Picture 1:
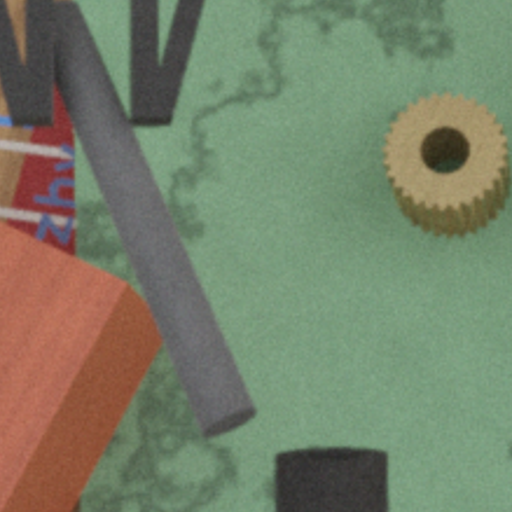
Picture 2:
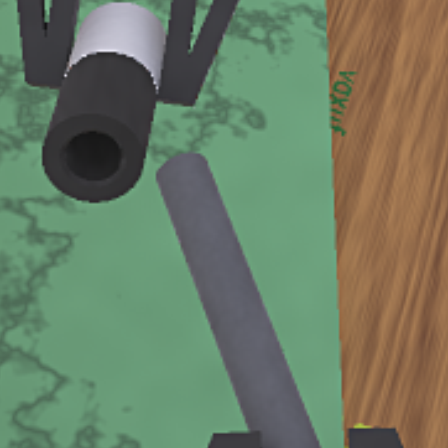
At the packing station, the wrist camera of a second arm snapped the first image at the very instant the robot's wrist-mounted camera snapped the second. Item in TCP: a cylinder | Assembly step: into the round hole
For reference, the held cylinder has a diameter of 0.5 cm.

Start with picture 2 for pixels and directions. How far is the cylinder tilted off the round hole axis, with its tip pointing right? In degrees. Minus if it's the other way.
-25.7
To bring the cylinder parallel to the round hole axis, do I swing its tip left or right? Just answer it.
Right
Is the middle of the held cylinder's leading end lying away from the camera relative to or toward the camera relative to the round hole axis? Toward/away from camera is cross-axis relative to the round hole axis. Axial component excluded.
Toward
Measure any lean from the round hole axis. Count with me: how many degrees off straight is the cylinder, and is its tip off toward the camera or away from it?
18.6 degrees, toward the camera.
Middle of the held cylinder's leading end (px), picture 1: [230, 423]
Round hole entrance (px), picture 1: [331, 454]
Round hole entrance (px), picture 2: [92, 158]
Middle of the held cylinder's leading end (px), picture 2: [181, 170]
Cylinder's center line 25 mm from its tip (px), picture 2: [271, 403]
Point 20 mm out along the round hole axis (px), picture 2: [60, 284]
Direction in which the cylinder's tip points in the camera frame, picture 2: [-0.37, -0.66, 0.66]
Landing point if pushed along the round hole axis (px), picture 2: [184, 153]
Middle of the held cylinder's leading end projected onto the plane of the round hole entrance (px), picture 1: [230, 458]
